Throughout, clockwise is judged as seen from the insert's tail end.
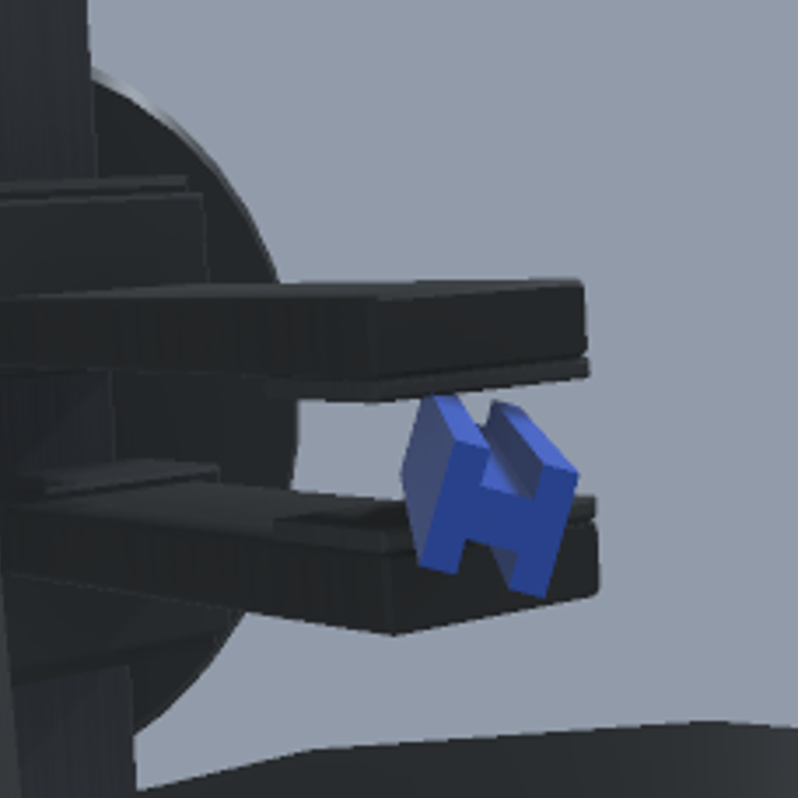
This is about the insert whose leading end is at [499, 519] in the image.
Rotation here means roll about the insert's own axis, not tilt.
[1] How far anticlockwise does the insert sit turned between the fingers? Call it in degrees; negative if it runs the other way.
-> 19

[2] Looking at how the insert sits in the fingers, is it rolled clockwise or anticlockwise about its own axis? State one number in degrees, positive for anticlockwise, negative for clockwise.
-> 19
